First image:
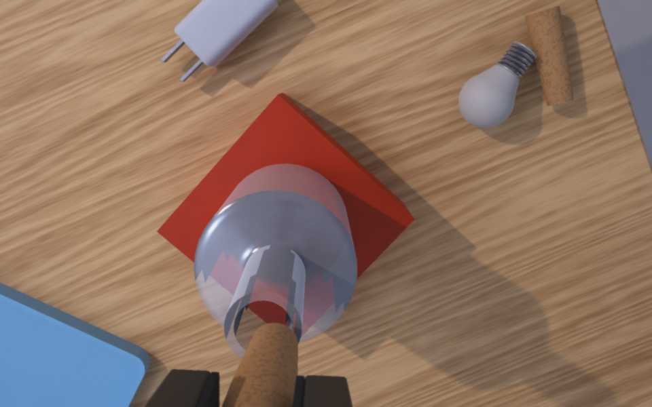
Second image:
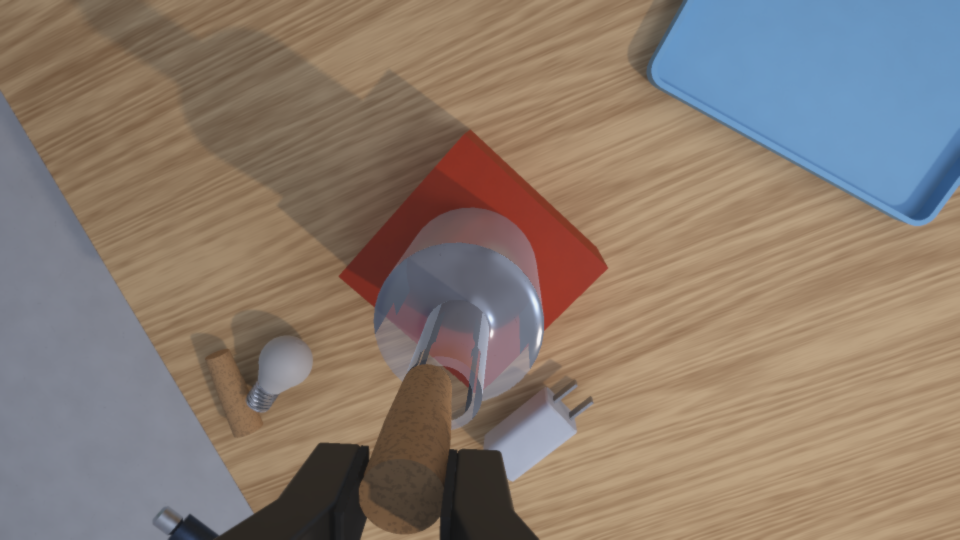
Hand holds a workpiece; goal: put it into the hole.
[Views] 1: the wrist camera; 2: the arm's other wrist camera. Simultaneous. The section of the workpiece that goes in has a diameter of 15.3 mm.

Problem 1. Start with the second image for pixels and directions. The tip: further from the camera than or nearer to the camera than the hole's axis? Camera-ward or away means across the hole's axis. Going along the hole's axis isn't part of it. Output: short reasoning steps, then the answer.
The second image: tip at (427, 387), hole at (441, 394)
The first image: tip at (274, 344), hole at (263, 328)
Let g be the gap along the axis, d the offset away from the second image's camera, and s the offset to the right in the second image
s ≈ -4.1 mm
In the second image it looks -0.9 mm out along the axis: 0.46 g + 0.89 d + 0.02 s = -0.9
In the first image it looks 3.6 mm out along the axis: 0.41 g - 0.91 d - 0.03 s = 3.6
Solving: g = 3.0 mm, d = -2.5 mm
So: Nearer
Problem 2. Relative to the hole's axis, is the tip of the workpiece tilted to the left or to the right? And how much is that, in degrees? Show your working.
Tip at (427, 387)
30 mm back along its center line: (412, 450)
If it were straight, that would be at (408, 450)
The difference has a component of 4.4 px to the right
At about 4.75 px/mm, that's 4.4 / 4.75 = 0.9 mm
Its rear end leans asin(0.9 / 30) = 2° that way, so its tip points to the left
So: Left, 2°
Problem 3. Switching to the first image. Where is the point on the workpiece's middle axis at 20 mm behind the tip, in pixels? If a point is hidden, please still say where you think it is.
(266, 381)
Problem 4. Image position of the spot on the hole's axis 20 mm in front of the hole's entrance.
(255, 362)
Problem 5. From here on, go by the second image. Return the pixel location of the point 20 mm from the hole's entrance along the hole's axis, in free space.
(432, 433)
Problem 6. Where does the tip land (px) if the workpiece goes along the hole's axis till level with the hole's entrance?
(428, 381)
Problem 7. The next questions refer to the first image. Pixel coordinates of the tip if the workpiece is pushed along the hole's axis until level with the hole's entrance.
(275, 340)
